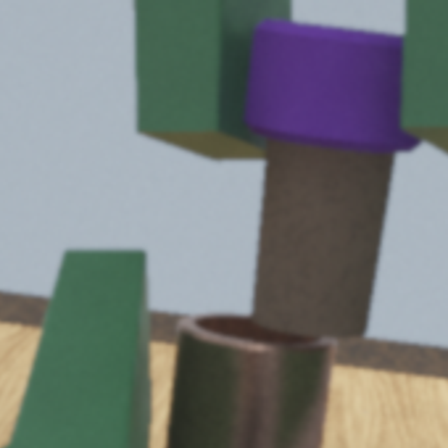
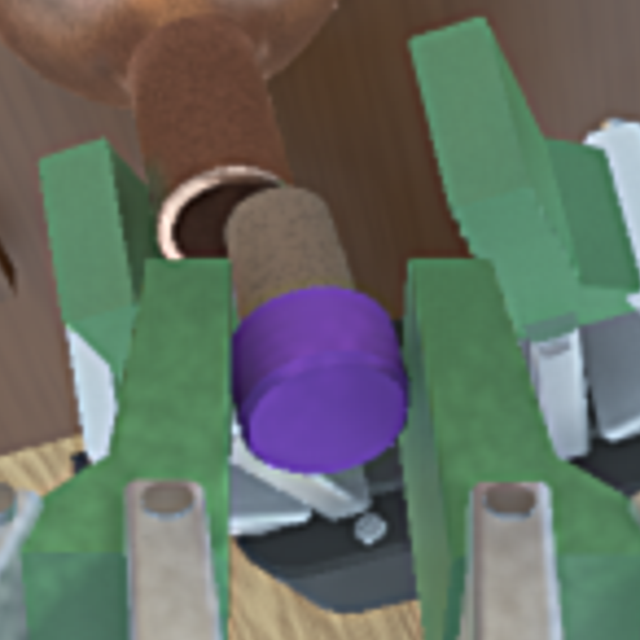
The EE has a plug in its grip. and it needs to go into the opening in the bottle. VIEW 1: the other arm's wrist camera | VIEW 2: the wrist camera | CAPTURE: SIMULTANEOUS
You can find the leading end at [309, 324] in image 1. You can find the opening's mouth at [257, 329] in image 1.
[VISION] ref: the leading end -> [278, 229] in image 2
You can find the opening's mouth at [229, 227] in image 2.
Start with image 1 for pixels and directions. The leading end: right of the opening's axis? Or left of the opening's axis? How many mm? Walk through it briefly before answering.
Leading end at [309, 324], opening at [257, 329]
Gap along the axis ≈ 1.5 mm
Pushed straight in, it lands at [307, 338]
Its miss has a component of 50.3 px right
Scale that way ≈ 9.19 px/mm
Offset = 50.3 / 9.19 = 5.5 mm
=> Right, 5.5 mm

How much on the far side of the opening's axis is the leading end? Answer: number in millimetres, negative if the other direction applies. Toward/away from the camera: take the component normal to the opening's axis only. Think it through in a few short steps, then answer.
Image 1: leading end at [309, 324], opening at [257, 329]
Image 2: leading end at [278, 229], opening at [229, 227]
Let g be the gap along the axis, d the offset away from image 1's camera, and s the offset to the right in image 1
s ≈ 5.5 mm
In image 1 it looks 1.2 mm out along the axis: 0.98 g + 0.2 d = 1.2
In image 2 it looks 1.4 mm out along the axis: 0.66 g - 0.74 d - 0.11 s = 1.4
Solving: g = 1.5 mm, d = -1.4 mm
=> -1.4

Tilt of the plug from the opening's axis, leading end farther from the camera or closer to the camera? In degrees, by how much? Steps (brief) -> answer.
If it were straight, the plug would be seen about 79° from end-on
It's seen about 79° from end-on
Its rear end leans 79 - 79 = 0°
=> 0°
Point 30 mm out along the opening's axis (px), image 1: [290, 51]
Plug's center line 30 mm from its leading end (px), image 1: [344, 43]
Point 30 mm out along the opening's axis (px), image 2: [271, 409]
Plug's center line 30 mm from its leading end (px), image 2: [325, 411]
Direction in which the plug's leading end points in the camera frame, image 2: [-0.16, -0.72, 0.68]
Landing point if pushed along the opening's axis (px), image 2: [276, 221]
